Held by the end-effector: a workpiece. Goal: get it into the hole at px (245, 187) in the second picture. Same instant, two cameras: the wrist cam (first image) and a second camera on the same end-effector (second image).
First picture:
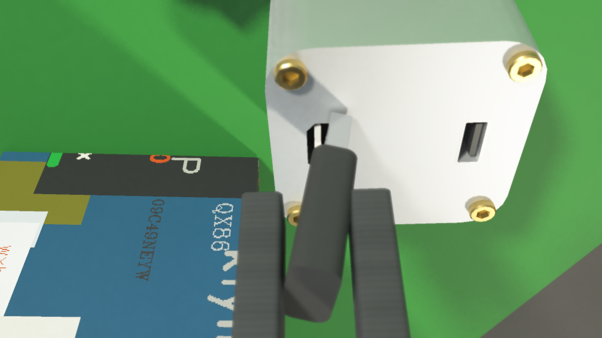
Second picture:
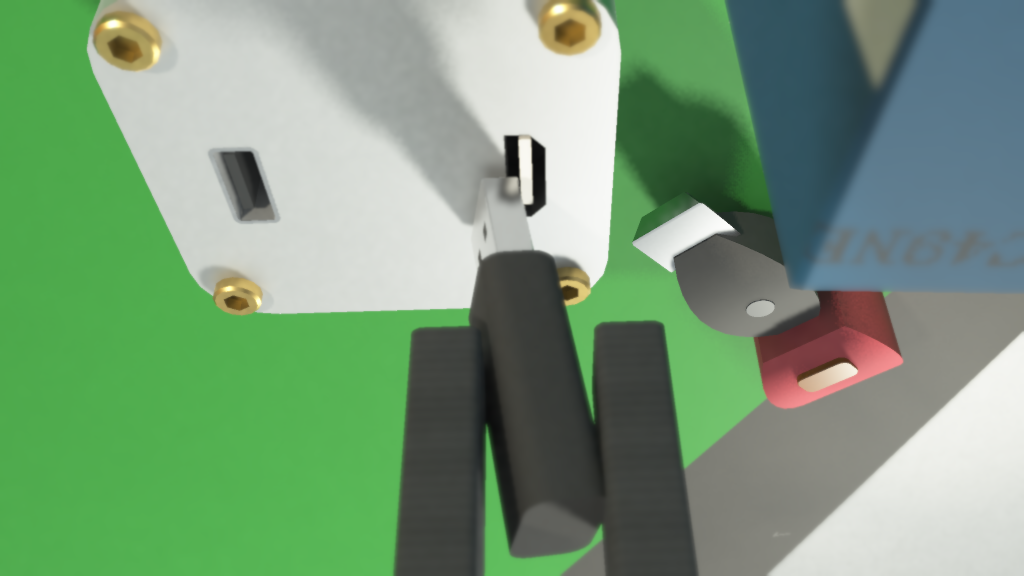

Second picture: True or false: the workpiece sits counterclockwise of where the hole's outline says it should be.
False.
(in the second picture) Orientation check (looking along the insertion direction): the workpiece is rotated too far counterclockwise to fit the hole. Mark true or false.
False
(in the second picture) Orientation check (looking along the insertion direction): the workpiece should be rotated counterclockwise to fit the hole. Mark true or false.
True
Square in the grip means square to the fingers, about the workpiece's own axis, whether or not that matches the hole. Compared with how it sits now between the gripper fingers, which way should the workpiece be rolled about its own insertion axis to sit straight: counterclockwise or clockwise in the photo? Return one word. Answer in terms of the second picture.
counterclockwise
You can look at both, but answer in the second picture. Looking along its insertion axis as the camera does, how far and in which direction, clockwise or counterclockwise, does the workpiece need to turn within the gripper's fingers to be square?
It needs to turn 10° counterclockwise in the fingers.
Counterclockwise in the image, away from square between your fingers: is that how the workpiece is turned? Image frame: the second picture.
No
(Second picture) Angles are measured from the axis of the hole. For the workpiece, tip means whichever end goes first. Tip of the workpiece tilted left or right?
Left
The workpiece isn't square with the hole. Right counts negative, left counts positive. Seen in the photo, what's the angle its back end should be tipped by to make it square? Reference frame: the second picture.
10°
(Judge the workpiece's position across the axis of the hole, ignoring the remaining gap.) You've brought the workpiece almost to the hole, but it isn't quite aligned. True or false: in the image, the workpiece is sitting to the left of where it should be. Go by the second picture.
False
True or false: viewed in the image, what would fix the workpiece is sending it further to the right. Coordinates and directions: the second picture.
False
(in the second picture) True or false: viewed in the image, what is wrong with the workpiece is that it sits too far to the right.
True
